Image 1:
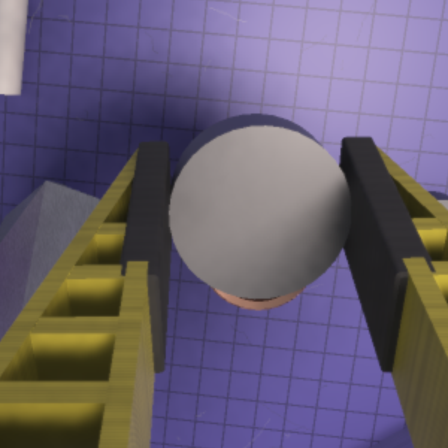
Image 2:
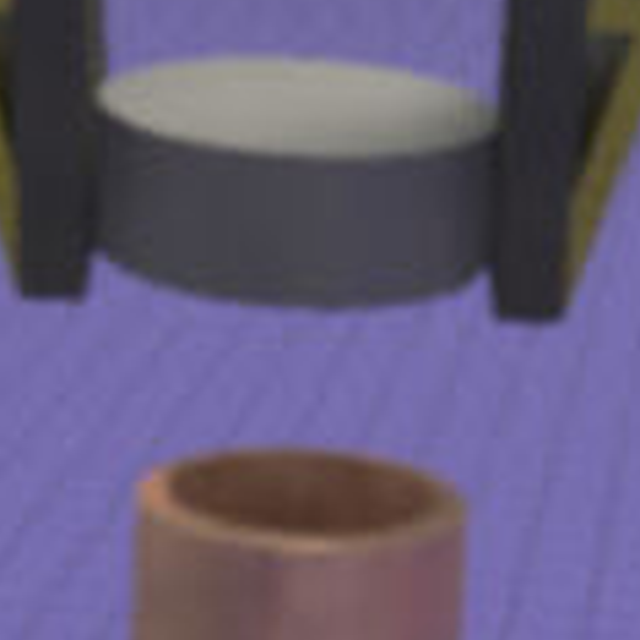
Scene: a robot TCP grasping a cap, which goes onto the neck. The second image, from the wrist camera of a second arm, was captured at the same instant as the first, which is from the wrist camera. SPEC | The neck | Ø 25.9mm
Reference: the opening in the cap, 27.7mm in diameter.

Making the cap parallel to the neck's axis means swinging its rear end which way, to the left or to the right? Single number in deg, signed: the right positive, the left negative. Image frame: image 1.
-1
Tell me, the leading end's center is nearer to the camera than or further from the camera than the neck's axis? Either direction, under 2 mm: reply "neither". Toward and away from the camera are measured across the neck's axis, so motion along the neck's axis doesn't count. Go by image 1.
Nearer
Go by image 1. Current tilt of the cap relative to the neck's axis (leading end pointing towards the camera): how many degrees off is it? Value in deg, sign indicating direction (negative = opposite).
3
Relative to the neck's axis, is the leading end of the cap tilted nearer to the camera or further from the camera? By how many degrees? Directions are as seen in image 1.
3 degrees nearer
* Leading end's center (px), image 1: (253, 194)
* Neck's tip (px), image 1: (258, 256)
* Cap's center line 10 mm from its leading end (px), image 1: (258, 211)
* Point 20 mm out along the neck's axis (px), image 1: (267, 290)
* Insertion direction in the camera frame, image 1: [0.06, -0.19, 0.98]
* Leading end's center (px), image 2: (289, 251)
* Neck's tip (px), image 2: (301, 491)
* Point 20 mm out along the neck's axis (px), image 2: (313, 238)
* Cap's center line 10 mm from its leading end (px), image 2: (297, 132)
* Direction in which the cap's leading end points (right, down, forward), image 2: [-0.04, 0.95, 0.30]
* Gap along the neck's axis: 15 mm
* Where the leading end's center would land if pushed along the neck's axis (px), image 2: (281, 427)
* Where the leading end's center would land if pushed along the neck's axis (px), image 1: (248, 178)
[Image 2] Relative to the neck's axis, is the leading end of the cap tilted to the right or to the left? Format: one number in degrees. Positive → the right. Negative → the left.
-1
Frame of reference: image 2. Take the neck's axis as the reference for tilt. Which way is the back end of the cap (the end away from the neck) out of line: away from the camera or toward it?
Toward it
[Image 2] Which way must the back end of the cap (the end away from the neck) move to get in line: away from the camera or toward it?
Away from the camera
